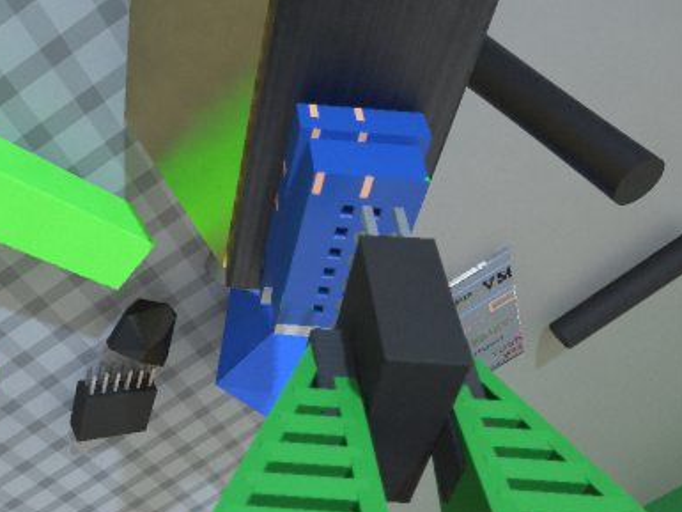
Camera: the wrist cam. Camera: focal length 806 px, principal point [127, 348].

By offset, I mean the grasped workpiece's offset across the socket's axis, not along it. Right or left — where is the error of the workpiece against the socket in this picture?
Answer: Right
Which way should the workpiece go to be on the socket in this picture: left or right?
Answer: left
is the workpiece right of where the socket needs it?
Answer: yes
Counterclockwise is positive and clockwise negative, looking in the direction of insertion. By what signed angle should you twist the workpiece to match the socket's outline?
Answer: -2°
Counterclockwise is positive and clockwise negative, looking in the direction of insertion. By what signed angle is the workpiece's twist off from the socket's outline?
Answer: +2°
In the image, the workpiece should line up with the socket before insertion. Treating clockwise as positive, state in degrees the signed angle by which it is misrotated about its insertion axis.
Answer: -2°
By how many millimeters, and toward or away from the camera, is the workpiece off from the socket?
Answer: 11.4 mm toward the camera.
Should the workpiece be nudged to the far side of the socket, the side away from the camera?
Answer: Yes
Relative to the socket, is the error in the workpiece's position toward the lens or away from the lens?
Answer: Toward the lens
